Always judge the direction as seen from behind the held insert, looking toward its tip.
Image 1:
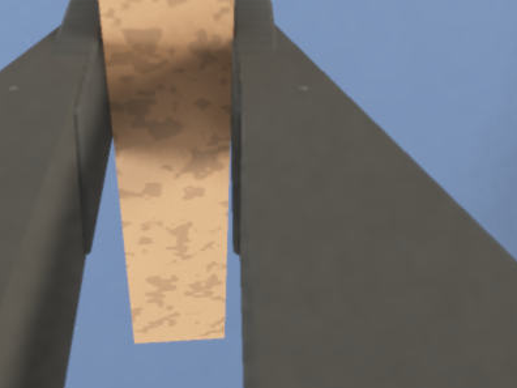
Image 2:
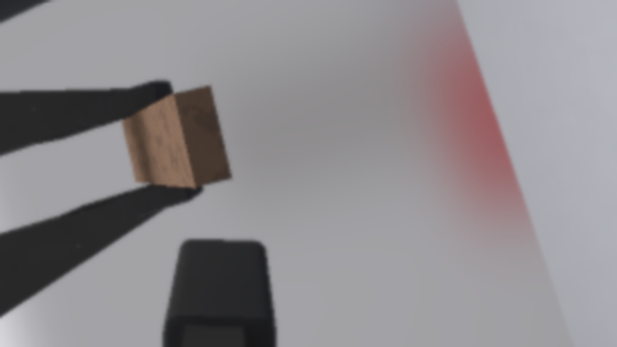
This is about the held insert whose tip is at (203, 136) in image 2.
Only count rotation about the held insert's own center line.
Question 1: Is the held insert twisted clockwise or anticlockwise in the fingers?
anticlockwise
